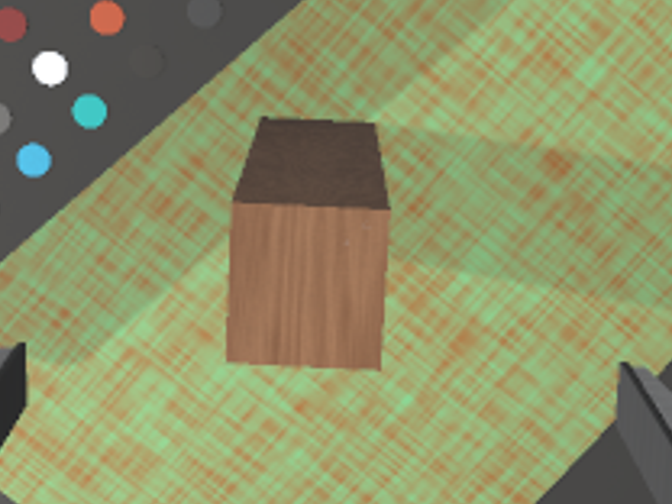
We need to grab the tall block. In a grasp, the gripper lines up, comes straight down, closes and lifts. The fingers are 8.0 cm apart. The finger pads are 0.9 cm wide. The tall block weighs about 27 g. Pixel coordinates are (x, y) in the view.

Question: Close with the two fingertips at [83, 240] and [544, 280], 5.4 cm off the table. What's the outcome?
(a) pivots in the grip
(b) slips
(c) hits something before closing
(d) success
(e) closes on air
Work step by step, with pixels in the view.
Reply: Way in: clear.
The fingers overlap it by 0.7 cm from their tips.
Width at the pads: 2.6 cm
Once gripped, the pads press on it head-on.
Weight: about 27 g
Center of mass: [311, 224], 0.2 cm horizontally from the middle of where it's gripped
The pads can hold that.
Answer: d
